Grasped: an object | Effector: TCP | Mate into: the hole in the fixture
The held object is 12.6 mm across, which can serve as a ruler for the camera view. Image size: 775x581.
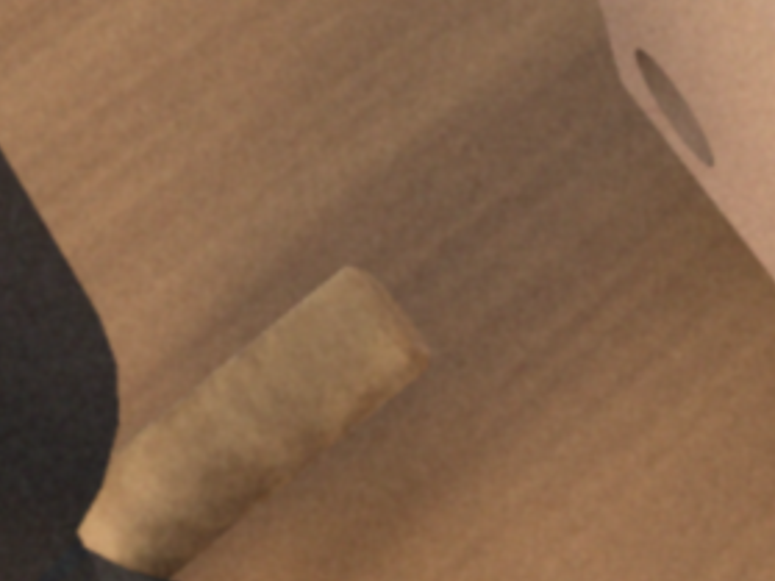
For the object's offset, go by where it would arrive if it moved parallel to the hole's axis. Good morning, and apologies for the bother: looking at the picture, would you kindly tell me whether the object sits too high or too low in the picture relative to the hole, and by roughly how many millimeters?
Too low, by 1.7 mm

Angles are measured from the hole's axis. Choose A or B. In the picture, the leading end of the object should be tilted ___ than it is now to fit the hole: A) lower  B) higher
A

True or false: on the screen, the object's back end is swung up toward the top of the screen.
False

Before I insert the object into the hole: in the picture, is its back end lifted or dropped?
Dropped

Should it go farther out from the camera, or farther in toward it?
Farther in toward the camera, 3.8 mm.

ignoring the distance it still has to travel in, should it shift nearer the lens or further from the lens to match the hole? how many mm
nearer the lens, 3.8 mm

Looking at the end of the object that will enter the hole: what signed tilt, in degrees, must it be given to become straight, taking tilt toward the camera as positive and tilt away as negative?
-8.8°
